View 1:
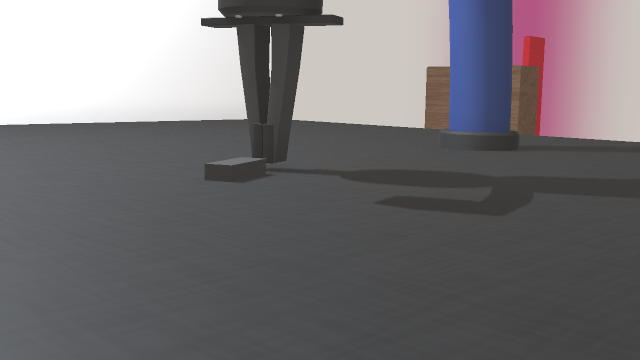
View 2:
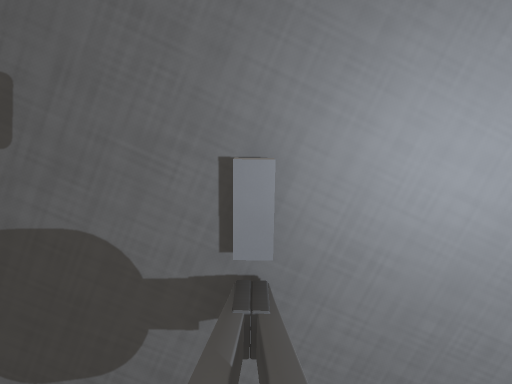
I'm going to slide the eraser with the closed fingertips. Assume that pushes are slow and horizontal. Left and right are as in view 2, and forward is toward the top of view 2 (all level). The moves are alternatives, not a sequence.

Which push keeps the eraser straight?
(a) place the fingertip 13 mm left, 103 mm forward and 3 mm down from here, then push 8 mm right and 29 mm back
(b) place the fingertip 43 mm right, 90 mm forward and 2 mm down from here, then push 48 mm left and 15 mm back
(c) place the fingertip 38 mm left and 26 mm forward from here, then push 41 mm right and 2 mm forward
(a)

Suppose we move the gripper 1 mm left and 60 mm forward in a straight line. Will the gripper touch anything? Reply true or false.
true

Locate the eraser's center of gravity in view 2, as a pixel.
(253, 208)
